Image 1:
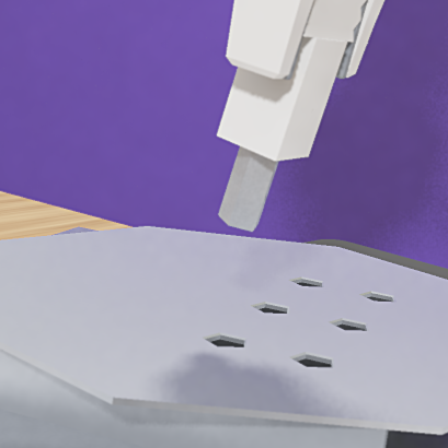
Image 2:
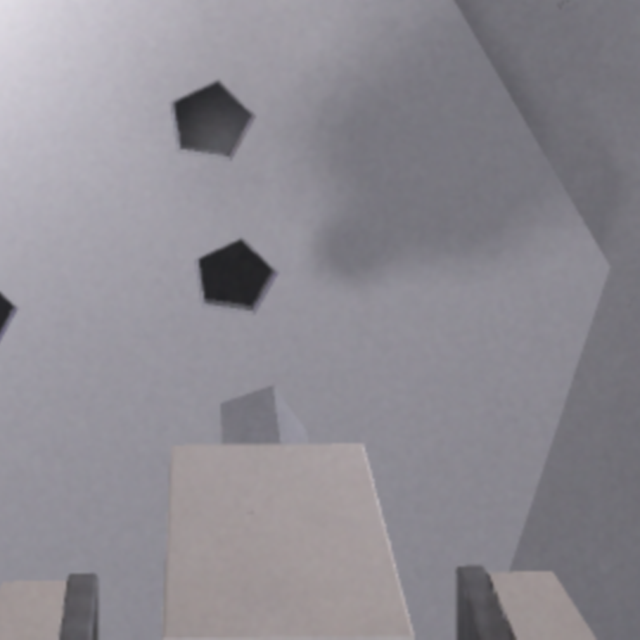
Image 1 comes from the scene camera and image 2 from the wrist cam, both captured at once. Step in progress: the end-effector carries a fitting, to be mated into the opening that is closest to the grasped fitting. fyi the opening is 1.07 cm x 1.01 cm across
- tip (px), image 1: x=238, y=223
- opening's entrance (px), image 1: x=226, y=340
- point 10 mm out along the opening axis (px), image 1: x=231, y=301
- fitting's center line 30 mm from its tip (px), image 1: x=277, y=103
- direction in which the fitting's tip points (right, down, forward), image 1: [-0.31, 0.89, 0.32]
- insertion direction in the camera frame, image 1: [-0.13, 0.96, 0.26]
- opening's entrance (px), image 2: x=234, y=279
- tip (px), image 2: x=259, y=428
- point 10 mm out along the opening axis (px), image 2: x=237, y=322
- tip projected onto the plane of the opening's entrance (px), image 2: x=244, y=277
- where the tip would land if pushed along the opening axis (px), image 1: x=224, y=341
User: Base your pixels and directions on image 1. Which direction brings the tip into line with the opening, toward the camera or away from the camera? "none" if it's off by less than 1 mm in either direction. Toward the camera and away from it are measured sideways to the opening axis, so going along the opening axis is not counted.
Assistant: away
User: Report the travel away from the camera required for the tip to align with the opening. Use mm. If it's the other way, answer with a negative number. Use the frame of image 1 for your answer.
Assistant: +1
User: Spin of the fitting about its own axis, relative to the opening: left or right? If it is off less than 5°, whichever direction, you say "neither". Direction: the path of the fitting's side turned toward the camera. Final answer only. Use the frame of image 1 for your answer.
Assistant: left
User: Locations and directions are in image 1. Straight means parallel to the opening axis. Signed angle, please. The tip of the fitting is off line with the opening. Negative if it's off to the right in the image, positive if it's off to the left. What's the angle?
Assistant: 11°
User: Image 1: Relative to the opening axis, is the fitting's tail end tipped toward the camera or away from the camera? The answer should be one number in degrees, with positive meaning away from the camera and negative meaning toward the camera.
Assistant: -4
